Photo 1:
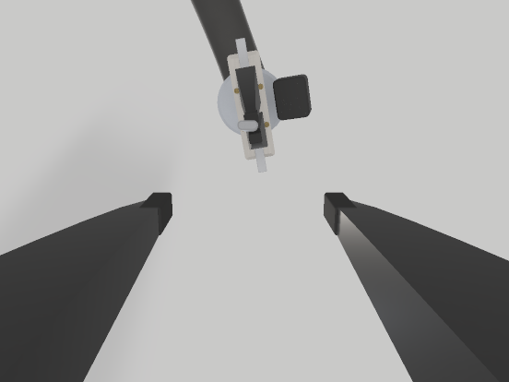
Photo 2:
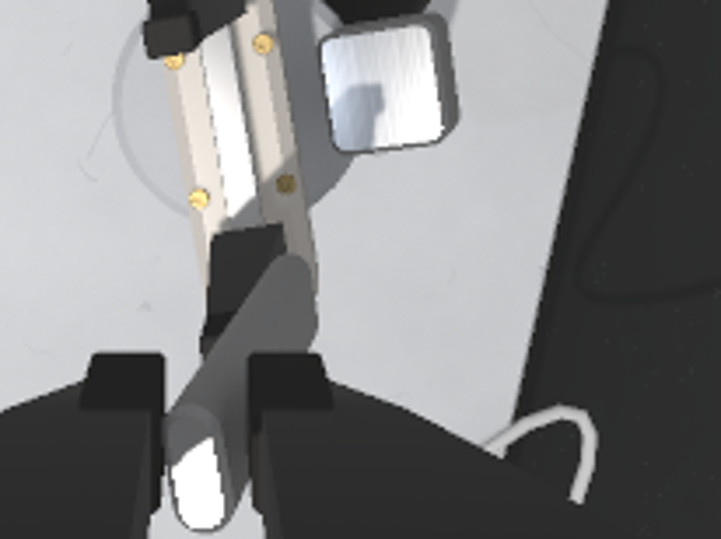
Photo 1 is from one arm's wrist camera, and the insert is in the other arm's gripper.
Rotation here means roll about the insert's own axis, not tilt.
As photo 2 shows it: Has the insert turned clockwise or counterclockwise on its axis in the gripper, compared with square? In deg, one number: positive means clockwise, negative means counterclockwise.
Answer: -9.6

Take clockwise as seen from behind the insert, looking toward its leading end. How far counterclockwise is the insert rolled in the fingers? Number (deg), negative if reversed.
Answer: 9.6

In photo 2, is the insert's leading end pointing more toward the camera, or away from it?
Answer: Away

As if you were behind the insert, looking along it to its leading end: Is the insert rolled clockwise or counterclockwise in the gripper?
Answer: Counterclockwise
